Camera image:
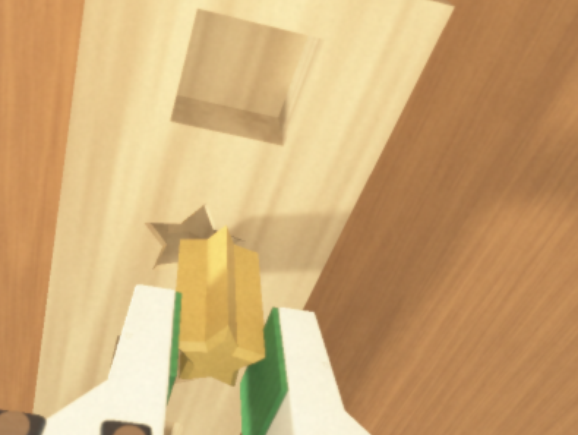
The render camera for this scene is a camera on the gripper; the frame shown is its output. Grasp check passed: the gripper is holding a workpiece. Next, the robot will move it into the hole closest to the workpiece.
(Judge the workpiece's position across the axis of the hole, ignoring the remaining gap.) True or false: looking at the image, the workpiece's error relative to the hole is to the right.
True

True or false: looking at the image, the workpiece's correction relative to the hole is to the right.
False

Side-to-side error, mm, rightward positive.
5.3 mm
